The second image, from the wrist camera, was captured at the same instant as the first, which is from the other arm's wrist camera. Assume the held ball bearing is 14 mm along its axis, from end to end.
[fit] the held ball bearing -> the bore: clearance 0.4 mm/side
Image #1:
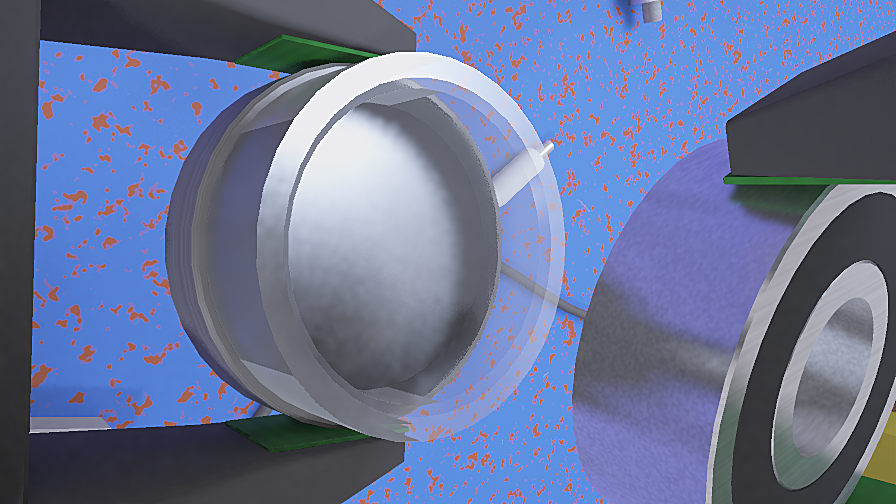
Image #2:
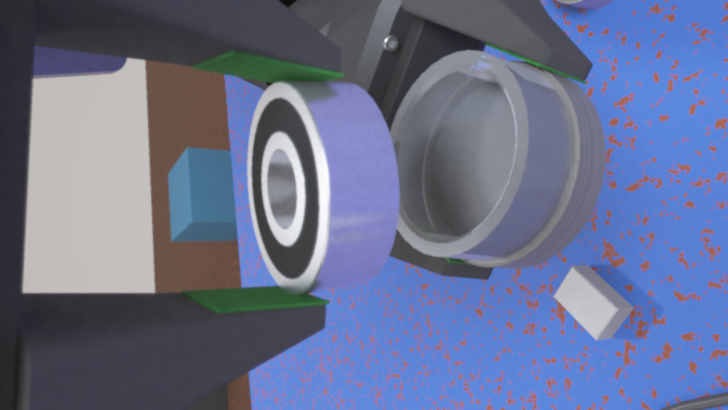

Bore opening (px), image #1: (437, 247)
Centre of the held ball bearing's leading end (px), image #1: (701, 330)
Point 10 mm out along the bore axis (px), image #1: (489, 248)
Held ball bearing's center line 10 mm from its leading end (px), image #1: (794, 363)
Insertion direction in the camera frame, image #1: [-0.64, -0.02, 0.77]
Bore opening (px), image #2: (445, 153)
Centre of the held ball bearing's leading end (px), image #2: (344, 184)
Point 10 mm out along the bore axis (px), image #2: (414, 146)
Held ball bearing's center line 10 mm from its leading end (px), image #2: (299, 187)
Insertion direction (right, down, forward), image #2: [0.82, 0.12, 0.56]
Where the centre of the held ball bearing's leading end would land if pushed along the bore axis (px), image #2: (458, 203)
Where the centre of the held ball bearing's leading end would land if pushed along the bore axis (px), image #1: (495, 307)
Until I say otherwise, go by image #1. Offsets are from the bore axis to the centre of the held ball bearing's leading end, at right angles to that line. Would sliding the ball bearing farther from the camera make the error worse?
Yes
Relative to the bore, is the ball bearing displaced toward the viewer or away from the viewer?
Away from the viewer
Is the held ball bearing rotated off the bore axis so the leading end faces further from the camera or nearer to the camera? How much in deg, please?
2° nearer
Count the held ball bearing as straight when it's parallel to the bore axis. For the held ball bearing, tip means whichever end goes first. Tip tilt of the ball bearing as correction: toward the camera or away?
As correction, the tip should be tilted 2° away from the camera.
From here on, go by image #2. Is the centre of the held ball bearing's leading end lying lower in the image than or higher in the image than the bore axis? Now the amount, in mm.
11.0 mm lower
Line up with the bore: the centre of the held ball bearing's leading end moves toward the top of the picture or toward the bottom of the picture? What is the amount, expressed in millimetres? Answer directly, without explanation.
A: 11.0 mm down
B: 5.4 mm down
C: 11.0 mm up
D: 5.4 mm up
C
